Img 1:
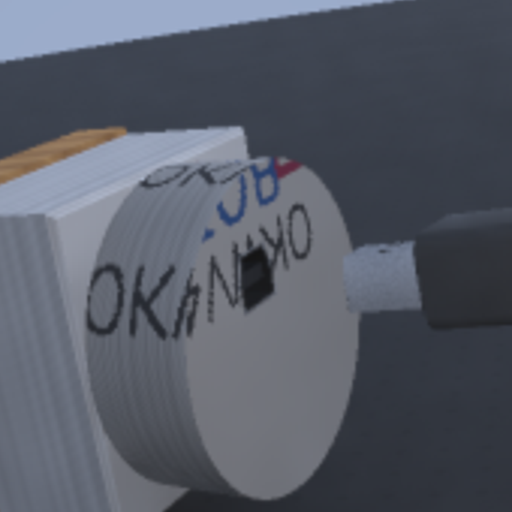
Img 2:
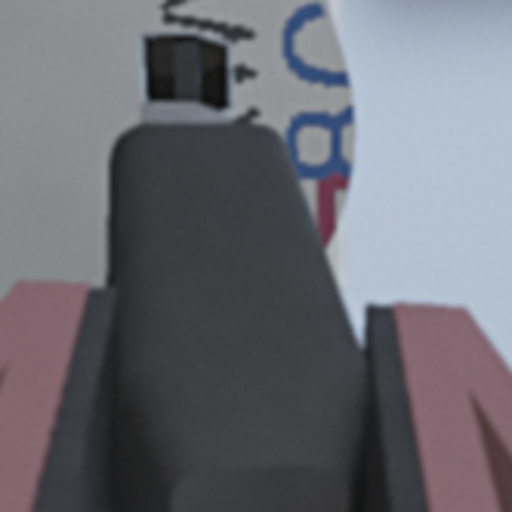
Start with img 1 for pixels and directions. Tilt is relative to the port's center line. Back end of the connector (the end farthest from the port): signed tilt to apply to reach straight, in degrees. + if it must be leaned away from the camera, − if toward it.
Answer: 2°
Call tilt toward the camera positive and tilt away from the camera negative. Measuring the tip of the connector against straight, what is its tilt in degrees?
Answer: -2°
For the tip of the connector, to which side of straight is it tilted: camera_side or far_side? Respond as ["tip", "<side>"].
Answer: ["tip", "far_side"]
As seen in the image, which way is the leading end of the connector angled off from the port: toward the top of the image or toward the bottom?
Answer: bottom
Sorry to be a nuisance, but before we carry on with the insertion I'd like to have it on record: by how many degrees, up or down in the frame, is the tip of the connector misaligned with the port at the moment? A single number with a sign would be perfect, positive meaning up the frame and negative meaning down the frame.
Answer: -5°
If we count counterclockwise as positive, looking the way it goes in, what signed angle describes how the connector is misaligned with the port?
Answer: -5°
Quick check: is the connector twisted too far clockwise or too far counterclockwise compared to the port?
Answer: clockwise
